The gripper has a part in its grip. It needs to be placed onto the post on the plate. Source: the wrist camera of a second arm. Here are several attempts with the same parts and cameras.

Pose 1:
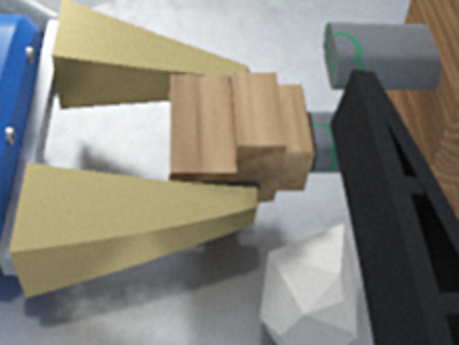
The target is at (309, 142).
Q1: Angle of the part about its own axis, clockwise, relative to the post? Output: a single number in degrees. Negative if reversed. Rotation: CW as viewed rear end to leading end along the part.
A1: 1
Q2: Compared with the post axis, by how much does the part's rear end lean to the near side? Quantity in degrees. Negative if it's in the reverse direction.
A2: 1
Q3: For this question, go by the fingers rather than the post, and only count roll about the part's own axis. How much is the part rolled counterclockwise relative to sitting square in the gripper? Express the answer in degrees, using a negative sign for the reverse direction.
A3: 0
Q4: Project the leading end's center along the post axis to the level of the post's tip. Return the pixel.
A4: (309, 137)

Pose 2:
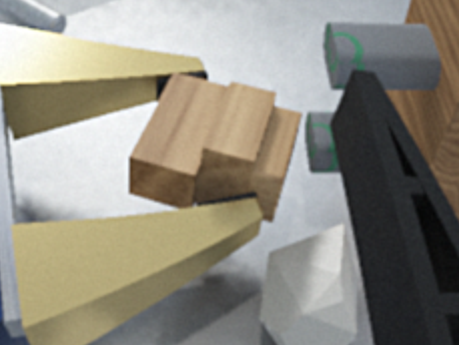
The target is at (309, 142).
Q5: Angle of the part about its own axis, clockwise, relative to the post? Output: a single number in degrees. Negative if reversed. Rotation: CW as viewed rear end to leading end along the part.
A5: -4
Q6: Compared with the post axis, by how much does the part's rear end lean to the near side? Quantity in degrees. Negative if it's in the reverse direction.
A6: -11
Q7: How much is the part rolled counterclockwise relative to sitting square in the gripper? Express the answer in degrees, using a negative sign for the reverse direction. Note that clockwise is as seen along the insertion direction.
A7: 4
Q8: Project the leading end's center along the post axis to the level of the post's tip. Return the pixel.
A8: (318, 167)

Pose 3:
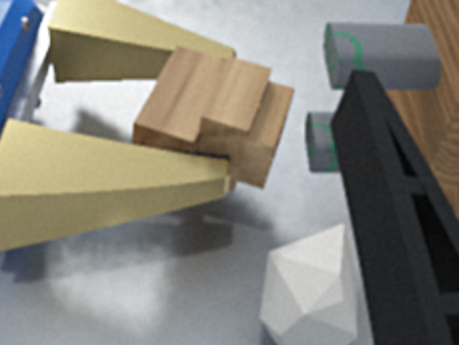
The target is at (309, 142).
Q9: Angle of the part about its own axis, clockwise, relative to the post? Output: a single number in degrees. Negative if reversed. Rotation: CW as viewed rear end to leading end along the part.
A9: -2
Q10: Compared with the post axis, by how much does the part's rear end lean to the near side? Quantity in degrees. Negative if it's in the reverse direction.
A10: -10
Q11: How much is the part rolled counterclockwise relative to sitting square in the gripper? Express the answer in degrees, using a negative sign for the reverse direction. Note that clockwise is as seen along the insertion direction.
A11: 0
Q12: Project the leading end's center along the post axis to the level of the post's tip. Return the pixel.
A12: (308, 138)

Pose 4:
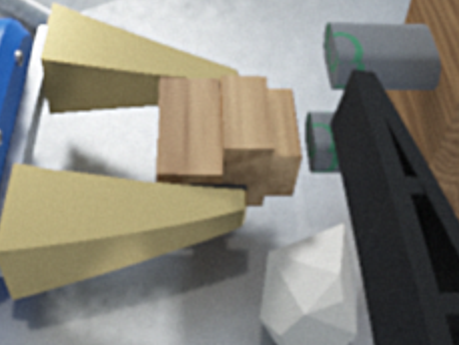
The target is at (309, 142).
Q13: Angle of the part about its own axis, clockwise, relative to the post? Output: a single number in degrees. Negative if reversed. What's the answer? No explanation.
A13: 0
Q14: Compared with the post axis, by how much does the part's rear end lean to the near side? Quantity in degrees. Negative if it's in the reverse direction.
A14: 0
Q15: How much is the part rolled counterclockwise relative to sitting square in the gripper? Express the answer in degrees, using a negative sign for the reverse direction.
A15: 0
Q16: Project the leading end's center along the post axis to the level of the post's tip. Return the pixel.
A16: (309, 142)

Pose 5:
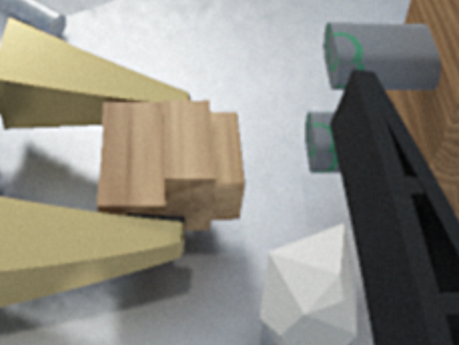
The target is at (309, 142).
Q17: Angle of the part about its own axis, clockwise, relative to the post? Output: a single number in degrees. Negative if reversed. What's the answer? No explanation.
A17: 2
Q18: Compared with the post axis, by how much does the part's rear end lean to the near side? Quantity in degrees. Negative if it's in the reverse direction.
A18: 1
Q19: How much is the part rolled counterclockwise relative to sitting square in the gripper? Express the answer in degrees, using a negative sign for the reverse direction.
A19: 0
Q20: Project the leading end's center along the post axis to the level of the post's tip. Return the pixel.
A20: (309, 165)

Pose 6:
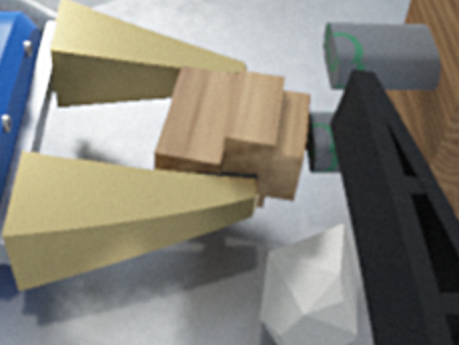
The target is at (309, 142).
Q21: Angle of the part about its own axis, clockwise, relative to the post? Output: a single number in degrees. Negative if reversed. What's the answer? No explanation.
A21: -3
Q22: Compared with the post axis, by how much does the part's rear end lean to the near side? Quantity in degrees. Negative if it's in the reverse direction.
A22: -8
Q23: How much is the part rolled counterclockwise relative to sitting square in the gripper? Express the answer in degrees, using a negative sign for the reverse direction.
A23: 0
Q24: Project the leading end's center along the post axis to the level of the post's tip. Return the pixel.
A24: (312, 147)

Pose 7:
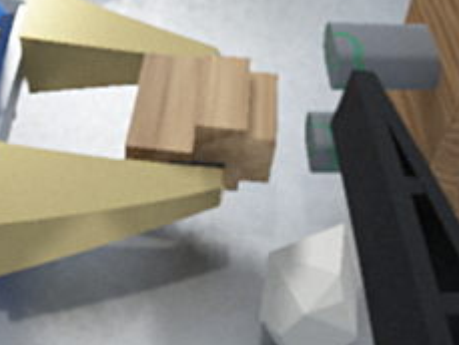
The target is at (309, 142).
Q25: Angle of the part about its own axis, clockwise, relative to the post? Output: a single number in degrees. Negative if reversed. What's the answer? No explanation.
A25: 0
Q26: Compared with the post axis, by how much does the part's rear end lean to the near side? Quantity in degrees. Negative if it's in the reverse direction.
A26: -4
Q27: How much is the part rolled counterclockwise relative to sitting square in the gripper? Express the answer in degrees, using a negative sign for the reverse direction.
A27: 0
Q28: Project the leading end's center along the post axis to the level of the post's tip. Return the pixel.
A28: (313, 128)
